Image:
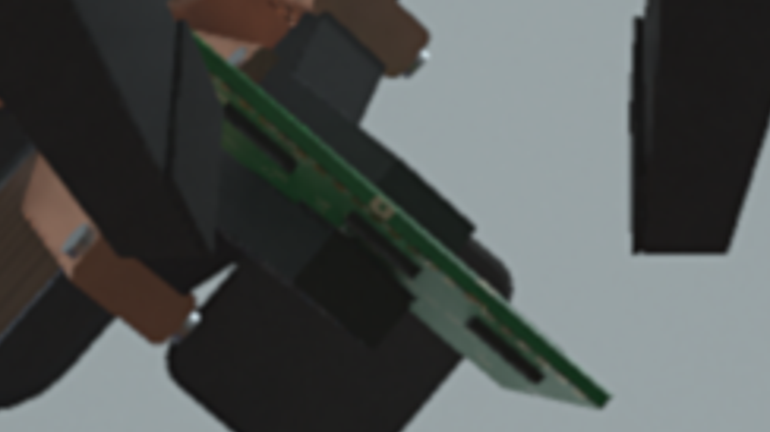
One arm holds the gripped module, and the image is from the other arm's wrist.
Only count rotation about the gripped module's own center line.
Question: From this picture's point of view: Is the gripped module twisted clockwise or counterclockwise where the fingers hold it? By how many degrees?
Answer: clockwise, 0.1 degrees
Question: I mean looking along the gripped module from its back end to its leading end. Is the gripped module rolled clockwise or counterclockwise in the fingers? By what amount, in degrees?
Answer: counterclockwise, 0.1 degrees
